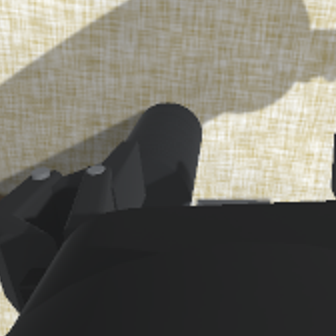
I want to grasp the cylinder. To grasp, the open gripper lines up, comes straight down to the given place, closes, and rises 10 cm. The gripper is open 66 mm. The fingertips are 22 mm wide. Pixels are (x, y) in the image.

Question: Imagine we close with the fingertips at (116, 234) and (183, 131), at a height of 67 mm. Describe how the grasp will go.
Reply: It's held firmly, and lifts cleanly.
